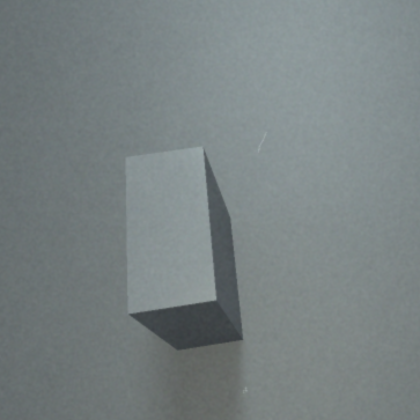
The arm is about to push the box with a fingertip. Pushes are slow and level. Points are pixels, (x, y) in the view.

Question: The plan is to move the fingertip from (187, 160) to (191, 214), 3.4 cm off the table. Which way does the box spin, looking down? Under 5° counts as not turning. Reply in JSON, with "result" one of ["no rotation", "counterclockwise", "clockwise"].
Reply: {"result": "no rotation"}
